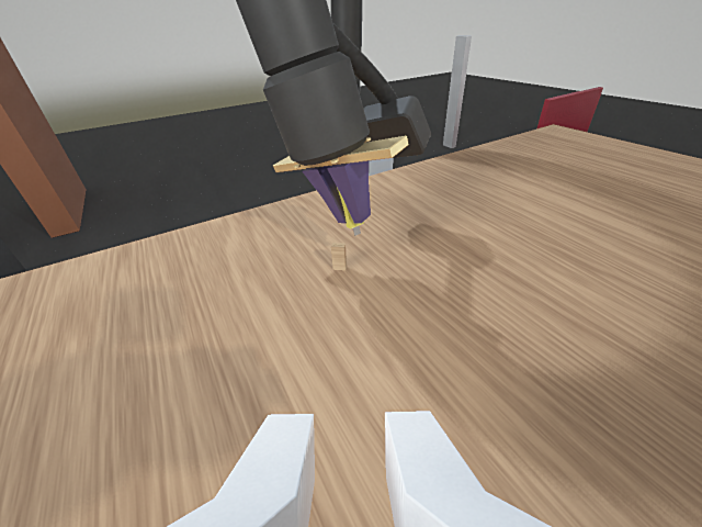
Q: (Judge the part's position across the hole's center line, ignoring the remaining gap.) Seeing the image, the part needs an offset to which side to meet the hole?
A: The left
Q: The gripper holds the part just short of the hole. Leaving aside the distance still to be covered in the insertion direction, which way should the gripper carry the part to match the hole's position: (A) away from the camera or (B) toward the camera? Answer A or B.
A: A
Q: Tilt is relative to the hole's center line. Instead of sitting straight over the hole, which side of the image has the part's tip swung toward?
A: Right
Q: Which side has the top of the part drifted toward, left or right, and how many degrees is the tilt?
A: Left, 10.6°
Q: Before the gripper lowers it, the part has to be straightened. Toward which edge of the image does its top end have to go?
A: Right
